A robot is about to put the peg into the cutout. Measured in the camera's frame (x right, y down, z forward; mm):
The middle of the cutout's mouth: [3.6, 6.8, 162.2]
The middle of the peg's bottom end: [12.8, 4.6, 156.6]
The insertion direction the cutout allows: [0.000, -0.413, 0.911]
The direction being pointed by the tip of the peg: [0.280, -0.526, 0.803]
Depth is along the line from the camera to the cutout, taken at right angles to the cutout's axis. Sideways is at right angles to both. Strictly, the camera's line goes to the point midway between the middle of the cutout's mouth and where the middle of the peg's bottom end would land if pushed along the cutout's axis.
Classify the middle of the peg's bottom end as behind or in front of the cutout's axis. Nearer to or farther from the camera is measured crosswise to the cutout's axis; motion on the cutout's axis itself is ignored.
in front
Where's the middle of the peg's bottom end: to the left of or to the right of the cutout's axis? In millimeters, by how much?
right, 9.7 mm
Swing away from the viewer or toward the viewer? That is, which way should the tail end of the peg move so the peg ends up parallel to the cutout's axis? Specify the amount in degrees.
toward, 6.9°
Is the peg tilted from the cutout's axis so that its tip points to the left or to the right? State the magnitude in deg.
right, 17.1°
